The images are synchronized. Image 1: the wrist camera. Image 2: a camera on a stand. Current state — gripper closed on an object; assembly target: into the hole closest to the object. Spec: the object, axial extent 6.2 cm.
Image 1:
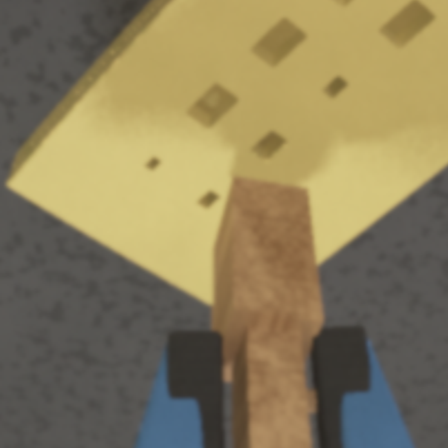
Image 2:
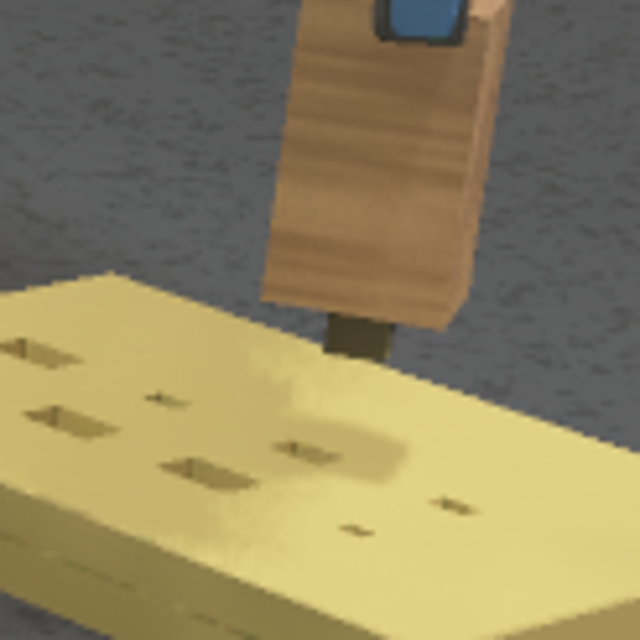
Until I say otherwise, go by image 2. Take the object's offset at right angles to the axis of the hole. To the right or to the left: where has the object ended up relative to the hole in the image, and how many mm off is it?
To the right, 4 mm
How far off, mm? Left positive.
-4 mm
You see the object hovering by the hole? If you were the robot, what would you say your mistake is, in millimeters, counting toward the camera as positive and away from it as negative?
+2 mm
